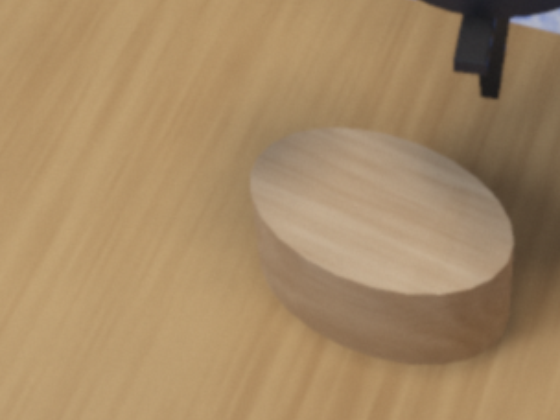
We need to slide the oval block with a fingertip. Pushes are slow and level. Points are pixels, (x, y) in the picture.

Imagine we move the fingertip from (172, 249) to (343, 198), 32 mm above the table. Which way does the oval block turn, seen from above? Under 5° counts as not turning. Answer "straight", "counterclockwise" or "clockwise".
clockwise
